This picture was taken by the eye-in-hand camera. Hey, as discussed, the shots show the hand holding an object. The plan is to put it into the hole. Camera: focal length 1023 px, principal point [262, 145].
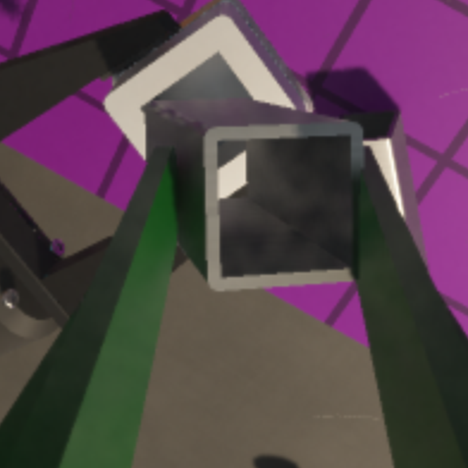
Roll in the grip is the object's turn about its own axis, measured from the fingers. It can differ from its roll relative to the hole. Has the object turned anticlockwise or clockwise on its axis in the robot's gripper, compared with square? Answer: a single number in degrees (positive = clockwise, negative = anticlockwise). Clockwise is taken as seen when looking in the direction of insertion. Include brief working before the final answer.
Across its tip, its midline runs from [199, 99] to [202, 208]
Square in the fingers, that would run from [200, 99] to [201, 208]
So it's rolled about 1° anticlockwise
Answer: -1

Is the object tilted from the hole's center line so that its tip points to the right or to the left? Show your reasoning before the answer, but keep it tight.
Tip at [200, 154]
50 mm back along its center line: [262, 191]
If it were straight, that would be at [179, 257]
The difference has a component of 82.7 px to the right
At about 7.39 px/mm, that's 82.7 / 7.39 = 11.2 mm
Its tail end leans asin(11.2 / 50) = 13° that way, so its tip points to the left
Answer: Left

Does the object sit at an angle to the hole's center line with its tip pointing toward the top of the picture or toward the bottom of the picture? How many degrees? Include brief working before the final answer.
Tip at [200, 154]
50 mm back along its center line: [262, 191]
If it were straight, that would be at [179, 257]
The difference has a component of 60.7 px toward the top of the picture
At about 6.96 px/mm, that's 60.7 / 6.96 = 8.7 mm
Its tail end leans asin(8.7 / 50) = 10° that way, so its tip points toward the bottom of the picture
Answer: 10° down

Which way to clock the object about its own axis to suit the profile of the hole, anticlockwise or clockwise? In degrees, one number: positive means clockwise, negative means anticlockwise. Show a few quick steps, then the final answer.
Across its tip, its midline runs from [199, 99] to [202, 208]
Matched to the hole, that would run from [167, 110] to [233, 196]
So it's rolled about 36° clockwise
Answer: -36

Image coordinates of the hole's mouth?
[208, 118]

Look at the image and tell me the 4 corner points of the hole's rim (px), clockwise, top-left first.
[139, 107], [218, 51], [276, 129], [197, 183]

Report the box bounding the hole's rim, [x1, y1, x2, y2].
[139, 51, 276, 183]

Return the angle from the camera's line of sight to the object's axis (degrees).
11

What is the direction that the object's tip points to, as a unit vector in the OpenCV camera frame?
[-0.22, -0.09, 0.97]

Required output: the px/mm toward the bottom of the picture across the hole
4.7

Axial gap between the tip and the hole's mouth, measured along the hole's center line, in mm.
Hard to tell from nearly end-on: about 16 to 38 mm. A look from the side would help.

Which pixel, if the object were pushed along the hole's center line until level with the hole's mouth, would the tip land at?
[208, 118]
